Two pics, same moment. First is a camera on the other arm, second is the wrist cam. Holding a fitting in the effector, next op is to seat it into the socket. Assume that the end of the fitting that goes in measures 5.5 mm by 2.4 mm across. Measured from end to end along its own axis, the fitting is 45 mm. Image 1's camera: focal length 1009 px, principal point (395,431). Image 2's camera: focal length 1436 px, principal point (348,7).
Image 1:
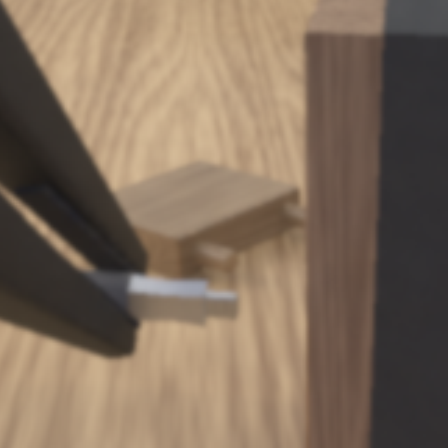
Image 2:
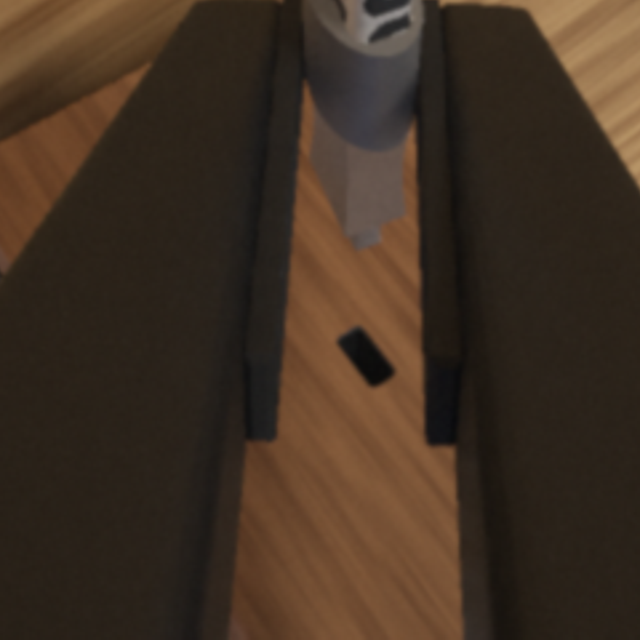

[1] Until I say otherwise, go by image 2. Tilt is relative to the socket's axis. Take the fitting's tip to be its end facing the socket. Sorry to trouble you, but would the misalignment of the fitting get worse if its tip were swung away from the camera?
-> Yes
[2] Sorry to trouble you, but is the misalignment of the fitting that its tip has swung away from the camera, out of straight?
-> Yes
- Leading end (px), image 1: (236,306)
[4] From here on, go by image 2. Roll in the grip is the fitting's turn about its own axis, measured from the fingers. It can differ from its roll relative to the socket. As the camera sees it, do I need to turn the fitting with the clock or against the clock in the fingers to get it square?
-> with
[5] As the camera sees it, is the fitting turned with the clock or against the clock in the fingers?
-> against
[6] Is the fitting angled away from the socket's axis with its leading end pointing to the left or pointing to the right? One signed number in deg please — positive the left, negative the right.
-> 1
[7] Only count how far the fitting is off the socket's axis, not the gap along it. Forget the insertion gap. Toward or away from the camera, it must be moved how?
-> Toward the camera
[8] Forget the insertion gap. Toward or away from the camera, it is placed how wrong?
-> Too far away from the camera
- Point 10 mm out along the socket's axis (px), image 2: (366,305)
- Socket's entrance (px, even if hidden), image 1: (314,294)
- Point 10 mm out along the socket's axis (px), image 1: (265,292)
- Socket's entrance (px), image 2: (365,356)
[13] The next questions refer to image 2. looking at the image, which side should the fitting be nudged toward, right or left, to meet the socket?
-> right
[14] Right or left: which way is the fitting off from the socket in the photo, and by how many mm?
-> Left, 1 mm
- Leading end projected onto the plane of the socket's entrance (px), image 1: (315,309)
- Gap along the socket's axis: 16 mm
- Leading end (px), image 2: (355,221)
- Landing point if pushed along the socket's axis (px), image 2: (355,311)
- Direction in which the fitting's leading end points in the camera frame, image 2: [-0.01, 0.58, 0.81]
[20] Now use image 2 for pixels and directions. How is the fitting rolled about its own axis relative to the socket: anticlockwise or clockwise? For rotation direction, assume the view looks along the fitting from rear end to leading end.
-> Clockwise
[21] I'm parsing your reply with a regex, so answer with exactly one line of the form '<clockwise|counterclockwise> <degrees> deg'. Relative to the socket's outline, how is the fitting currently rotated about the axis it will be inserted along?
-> clockwise 13 deg
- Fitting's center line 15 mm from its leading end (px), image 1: (164,300)
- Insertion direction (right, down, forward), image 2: [0.00, 0.64, 0.77]
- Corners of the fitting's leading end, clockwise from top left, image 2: (331,199), (356,190), (381,243), (355,253)
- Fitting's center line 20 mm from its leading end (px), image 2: (358,97)
